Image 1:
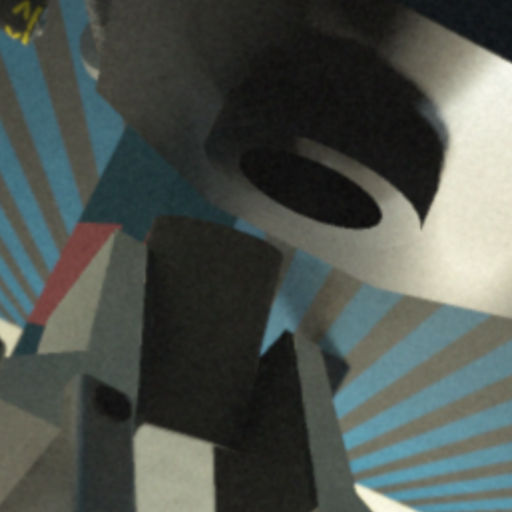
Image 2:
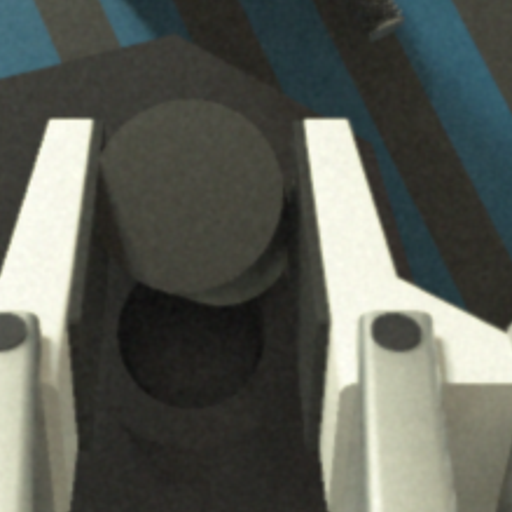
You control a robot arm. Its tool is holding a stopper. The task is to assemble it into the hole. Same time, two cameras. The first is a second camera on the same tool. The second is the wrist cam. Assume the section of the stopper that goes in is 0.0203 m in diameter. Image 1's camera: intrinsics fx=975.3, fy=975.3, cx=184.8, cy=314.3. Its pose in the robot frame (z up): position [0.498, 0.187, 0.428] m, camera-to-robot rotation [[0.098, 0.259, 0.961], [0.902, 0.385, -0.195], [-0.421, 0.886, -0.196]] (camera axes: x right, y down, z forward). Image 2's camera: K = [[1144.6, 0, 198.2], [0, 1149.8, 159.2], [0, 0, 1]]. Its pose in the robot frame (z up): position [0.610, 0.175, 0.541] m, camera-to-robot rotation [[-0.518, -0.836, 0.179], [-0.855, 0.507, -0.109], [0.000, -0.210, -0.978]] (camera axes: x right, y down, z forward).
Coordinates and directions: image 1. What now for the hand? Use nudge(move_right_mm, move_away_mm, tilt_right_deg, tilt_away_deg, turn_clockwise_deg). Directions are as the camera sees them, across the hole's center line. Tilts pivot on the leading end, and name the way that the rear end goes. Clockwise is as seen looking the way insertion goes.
nudge(8.4, -10.3, -9, -4, 0)
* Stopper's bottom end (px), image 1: [218, 239]
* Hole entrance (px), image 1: [309, 190]
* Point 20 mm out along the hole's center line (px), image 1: [247, 324]
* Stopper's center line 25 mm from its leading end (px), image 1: [168, 409]
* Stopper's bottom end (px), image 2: [221, 232]
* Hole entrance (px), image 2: [191, 332]
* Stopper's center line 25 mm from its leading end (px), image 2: [189, 198]
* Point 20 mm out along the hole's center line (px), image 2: [190, 322]
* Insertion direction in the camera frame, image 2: [0.00, 0.21, 0.98]
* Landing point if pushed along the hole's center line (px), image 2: [220, 241]
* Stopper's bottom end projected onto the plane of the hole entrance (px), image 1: [242, 188]
